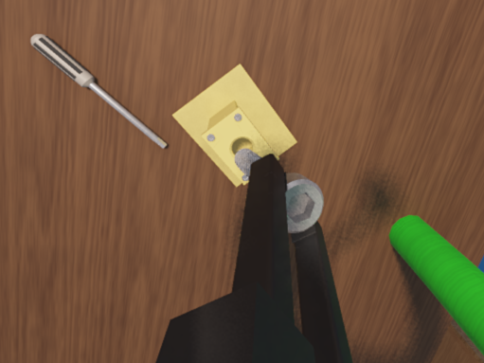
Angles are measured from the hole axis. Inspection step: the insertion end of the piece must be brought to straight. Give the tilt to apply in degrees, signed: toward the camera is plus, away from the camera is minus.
5.2°

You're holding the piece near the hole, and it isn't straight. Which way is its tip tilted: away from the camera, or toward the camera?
away

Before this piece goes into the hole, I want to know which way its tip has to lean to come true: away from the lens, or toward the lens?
Toward the lens

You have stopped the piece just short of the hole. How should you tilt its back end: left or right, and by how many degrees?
Left, 12.0°

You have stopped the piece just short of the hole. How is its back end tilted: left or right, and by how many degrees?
Right, 12.0°
